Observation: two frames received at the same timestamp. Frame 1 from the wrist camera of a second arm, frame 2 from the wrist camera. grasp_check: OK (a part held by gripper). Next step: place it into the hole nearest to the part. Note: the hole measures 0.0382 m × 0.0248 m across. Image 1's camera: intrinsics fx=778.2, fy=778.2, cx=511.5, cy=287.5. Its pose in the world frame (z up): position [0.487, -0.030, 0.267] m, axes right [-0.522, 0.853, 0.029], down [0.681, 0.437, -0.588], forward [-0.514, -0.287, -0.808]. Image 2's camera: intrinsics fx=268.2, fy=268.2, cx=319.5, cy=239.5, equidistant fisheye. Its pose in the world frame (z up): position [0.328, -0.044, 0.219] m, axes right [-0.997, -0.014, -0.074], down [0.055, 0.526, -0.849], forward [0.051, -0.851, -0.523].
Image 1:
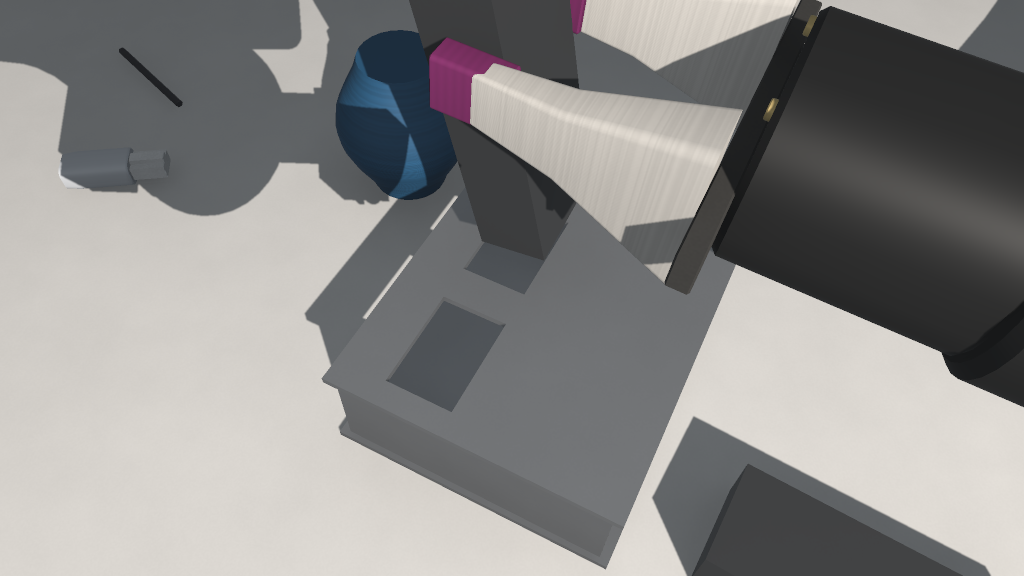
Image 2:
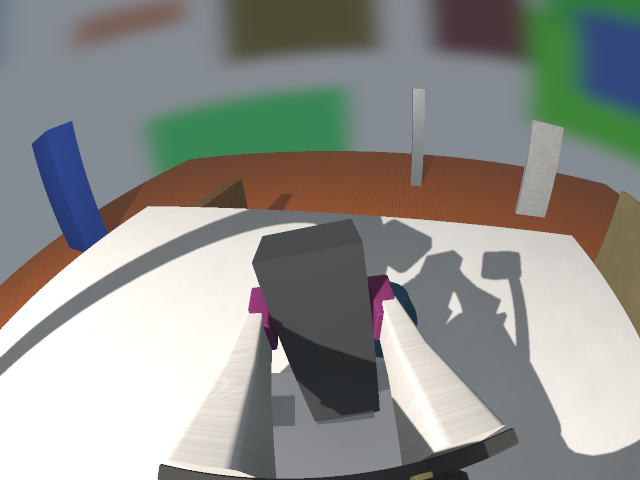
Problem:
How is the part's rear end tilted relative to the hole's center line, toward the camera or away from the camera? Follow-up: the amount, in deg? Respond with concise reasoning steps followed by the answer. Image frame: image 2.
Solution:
Tip at [345, 400]
50 mm back along its center line: [331, 346]
If it were straight, that would be at [344, 357]
The difference has a component of 12.0 px away from the camera
At about 1.75 px/mm, that's 12.0 / 1.75 = 6.9 mm
Its rear end leans asin(6.9 / 50) = 8° that way, so its tip points toward the camera
Final answer: away, 8°
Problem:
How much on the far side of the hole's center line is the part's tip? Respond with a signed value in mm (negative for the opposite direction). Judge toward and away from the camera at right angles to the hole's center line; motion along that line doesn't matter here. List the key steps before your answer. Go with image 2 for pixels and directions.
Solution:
Image 2: tip at [345, 400], hole at [344, 405]
Image 1: tip at [536, 210], hole at [517, 245]
Let g be the gap along the axis, d the offset away from image 2's camera, and s the offset to the right in image 2
s ≈ 0.7 mm
In image 2 it looks 2.8 mm out along the axis: 0.39 g + 0.92 d = 2.8
In image 1 it looks 12.3 mm out along the axis: 0.63 g + 0.39 d + 0.67 s = 12.3
Solving: g = 22.9 mm, d = -6.7 mm
Final answer: -6.7
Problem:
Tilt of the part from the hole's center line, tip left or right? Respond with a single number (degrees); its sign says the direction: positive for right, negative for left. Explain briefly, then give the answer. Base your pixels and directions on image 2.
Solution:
Tip at [345, 400]
50 mm back along its center line: [331, 346]
If it were straight, that would be at [344, 357]
The difference has a component of 13.3 px left
At about 2.17 px/mm, that's 13.3 / 2.17 = 6.1 mm
Its rear end leans asin(6.1 / 50) = 7° that way, so its tip points right
Final answer: 7
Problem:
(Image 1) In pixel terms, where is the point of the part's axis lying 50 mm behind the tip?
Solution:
[514, 101]
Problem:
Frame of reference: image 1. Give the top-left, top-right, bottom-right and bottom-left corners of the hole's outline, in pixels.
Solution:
[510, 199], [568, 222], [524, 294], [463, 268]
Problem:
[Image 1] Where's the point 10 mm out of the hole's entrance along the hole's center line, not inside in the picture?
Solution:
[518, 227]
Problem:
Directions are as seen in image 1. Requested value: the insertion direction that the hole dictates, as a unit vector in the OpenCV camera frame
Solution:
[-0.03, 0.59, 0.81]
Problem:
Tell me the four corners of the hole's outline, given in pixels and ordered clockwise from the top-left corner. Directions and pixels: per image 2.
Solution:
[314, 392], [368, 386], [375, 417], [316, 424]
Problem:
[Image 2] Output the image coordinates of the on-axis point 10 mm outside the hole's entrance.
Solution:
[344, 399]
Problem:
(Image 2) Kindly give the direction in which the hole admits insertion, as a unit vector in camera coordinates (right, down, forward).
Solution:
[0.07, 0.85, 0.52]
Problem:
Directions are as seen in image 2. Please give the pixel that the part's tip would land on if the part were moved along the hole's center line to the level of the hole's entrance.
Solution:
[345, 413]
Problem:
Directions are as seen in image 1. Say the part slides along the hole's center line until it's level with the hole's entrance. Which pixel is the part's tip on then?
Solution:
[532, 251]
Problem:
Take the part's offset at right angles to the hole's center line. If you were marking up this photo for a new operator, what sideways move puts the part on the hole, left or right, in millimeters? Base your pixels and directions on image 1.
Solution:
Left, 6.0 mm
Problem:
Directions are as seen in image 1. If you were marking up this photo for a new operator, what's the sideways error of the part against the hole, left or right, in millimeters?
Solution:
Right, 6.0 mm
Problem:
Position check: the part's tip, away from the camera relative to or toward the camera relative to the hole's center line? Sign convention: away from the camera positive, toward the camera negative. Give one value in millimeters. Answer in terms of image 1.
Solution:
-2.6
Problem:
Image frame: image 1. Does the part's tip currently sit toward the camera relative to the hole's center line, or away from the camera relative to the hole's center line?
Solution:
toward
